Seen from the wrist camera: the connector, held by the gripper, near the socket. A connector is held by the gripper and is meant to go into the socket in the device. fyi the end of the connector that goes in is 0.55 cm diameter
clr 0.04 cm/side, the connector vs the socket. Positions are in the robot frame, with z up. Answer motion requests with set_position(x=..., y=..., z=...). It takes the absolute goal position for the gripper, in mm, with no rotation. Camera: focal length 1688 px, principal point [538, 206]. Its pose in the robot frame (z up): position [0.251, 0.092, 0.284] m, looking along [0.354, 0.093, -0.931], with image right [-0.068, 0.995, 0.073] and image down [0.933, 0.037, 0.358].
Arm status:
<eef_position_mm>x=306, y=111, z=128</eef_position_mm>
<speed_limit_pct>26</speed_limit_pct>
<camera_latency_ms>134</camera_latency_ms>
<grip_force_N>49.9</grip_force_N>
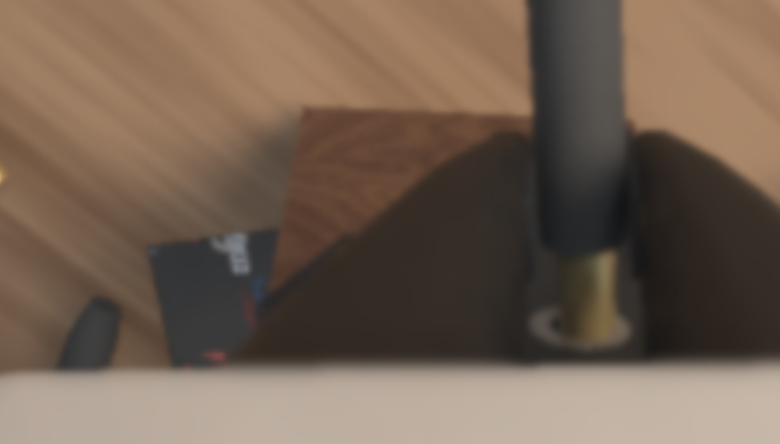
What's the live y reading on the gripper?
111 mm
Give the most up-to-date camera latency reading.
134 ms
